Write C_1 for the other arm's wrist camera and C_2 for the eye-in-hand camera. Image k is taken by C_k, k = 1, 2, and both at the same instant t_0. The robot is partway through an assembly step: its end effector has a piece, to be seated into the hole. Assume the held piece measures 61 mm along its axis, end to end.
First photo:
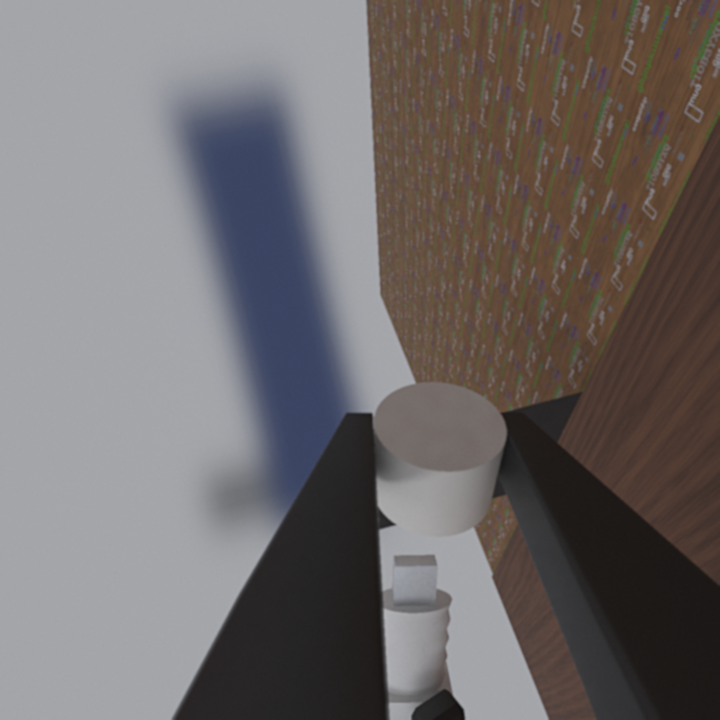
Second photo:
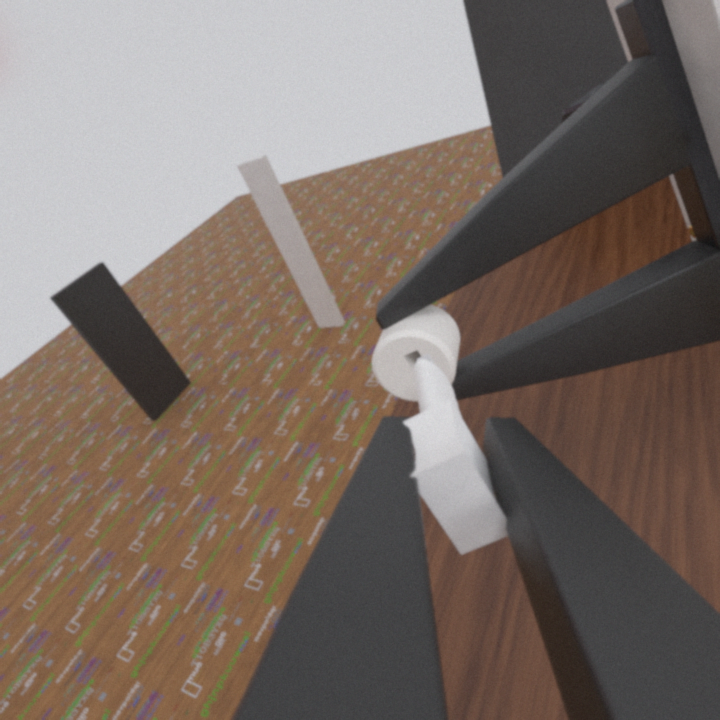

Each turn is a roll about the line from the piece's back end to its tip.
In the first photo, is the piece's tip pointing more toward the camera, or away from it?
Toward
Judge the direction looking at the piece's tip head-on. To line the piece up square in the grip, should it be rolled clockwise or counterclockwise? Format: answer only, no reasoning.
Counterclockwise
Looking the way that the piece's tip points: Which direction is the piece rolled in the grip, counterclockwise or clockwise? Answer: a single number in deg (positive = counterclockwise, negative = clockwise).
30.6
